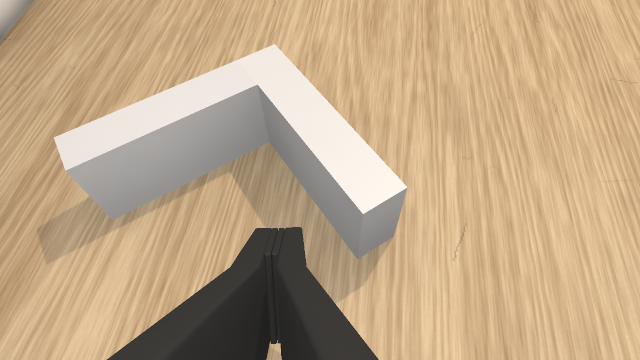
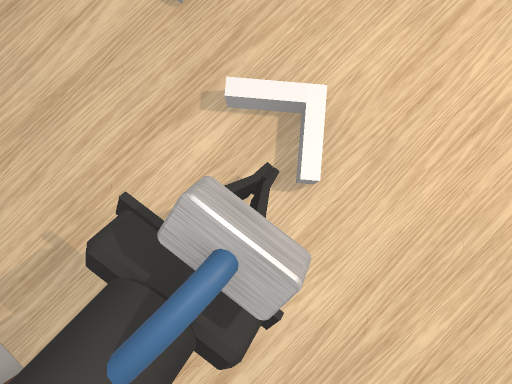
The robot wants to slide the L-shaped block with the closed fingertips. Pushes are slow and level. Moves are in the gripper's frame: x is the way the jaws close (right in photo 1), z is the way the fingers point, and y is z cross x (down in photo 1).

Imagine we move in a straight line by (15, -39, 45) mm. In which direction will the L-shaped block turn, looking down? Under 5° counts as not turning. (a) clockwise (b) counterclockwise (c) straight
b

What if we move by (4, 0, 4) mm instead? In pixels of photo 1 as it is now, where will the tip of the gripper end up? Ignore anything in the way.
(297, 262)

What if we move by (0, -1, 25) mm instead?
(288, 230)
